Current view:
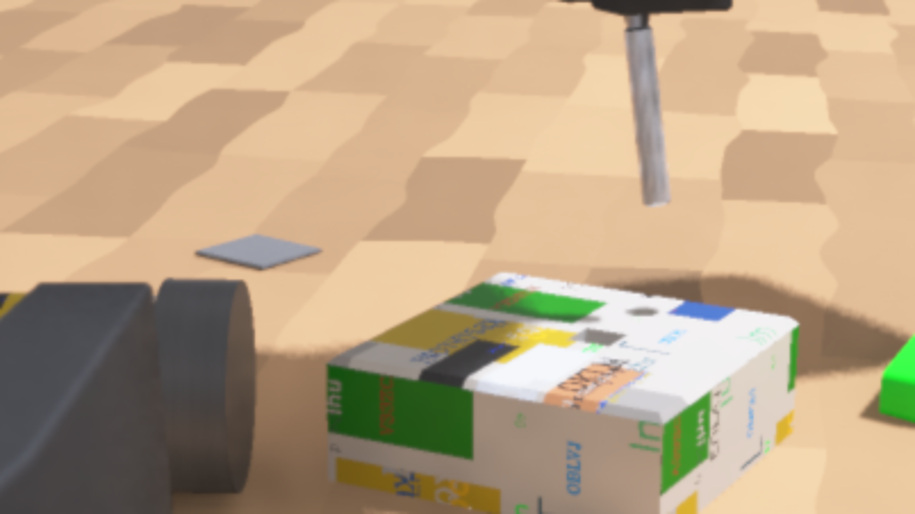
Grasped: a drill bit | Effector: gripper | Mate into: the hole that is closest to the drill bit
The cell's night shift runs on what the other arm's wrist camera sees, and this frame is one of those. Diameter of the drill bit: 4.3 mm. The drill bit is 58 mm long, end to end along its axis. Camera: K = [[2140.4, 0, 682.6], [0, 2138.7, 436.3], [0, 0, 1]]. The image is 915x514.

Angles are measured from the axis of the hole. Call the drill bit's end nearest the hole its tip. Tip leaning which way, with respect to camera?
Toward the camera.
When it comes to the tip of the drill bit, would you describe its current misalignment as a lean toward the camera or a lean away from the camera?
Toward
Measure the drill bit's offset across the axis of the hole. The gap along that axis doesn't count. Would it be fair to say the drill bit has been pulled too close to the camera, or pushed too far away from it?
pulled
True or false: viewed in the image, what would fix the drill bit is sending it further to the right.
False
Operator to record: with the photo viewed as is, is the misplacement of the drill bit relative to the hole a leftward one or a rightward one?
Rightward
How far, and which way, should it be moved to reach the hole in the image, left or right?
1.9 mm left
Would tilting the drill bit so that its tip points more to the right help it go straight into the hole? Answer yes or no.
no
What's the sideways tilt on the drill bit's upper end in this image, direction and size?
Left, 8.1°
